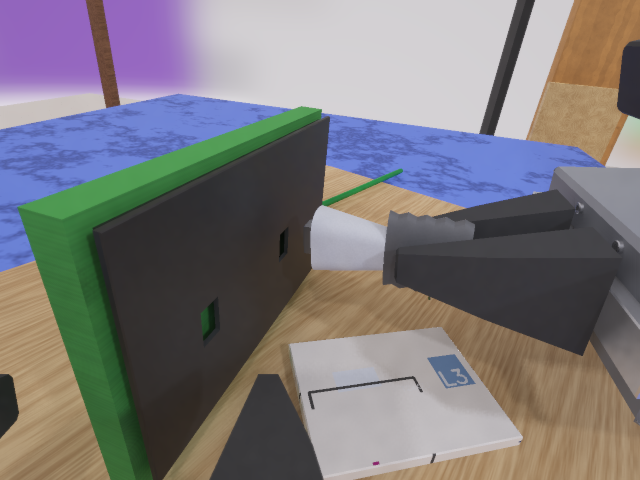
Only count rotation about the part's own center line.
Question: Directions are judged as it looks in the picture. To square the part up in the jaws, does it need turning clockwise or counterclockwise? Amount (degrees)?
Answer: 2° counterclockwise
